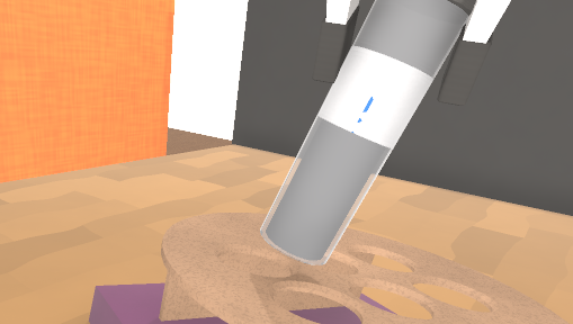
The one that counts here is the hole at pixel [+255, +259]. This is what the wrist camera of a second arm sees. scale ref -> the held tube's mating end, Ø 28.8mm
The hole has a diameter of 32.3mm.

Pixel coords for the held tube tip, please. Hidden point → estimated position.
x=291, y=247

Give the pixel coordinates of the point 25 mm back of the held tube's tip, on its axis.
x=322, y=190

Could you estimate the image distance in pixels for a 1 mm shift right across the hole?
2.4

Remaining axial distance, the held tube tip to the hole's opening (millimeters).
11.0 mm

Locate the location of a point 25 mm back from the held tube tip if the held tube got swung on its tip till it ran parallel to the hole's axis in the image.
x=309, y=186

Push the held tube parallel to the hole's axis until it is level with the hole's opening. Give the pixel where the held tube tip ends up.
x=284, y=272

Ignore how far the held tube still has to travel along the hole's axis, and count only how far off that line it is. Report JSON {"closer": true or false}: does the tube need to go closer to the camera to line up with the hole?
{"closer": false}

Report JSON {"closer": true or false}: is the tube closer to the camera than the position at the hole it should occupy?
{"closer": true}

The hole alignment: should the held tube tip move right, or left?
Left

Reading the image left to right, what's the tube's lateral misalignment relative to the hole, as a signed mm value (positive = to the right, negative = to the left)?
+12.8 mm

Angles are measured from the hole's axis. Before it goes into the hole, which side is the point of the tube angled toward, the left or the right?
It's angled toward the left.

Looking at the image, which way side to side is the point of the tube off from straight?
Left
